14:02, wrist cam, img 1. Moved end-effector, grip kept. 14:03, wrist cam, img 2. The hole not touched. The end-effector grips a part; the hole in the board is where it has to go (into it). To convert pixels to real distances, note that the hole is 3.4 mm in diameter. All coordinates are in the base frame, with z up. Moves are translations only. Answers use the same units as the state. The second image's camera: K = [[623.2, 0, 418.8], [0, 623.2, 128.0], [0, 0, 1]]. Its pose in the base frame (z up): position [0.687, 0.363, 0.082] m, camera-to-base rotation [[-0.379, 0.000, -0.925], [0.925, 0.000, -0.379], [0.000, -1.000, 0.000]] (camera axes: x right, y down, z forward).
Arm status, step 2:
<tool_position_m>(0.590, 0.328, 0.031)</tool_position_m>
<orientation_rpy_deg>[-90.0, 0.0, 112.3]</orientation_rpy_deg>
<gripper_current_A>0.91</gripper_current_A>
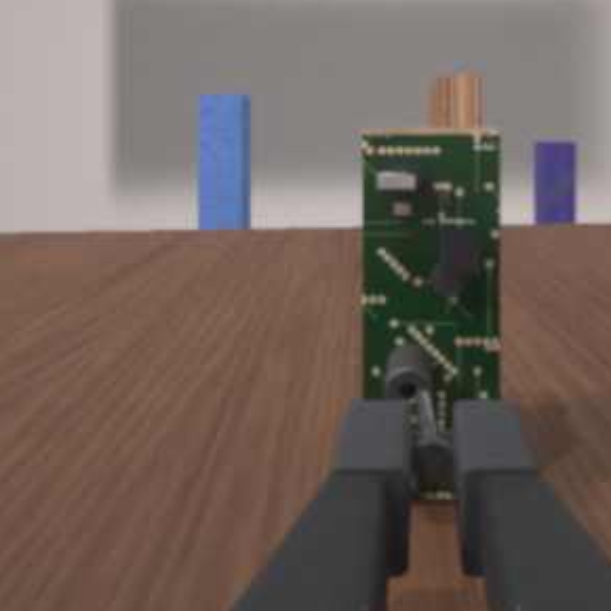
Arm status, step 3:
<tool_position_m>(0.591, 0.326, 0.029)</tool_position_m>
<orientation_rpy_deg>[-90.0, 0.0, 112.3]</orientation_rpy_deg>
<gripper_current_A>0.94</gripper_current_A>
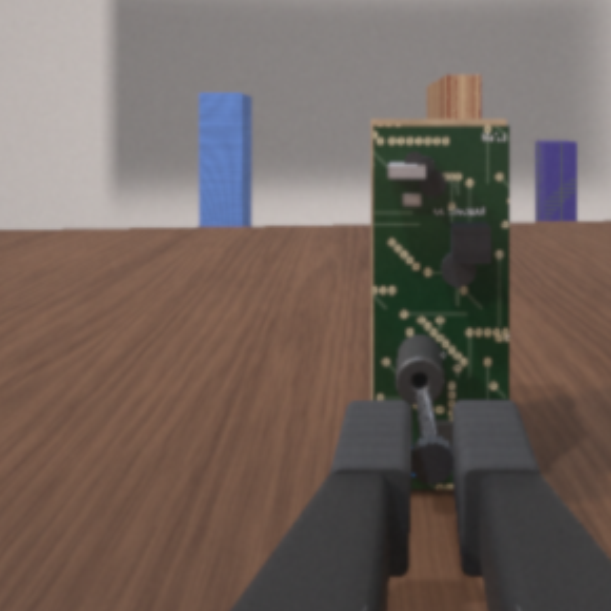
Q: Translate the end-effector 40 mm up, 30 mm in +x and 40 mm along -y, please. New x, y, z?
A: (0.621, 0.286, 0.069)
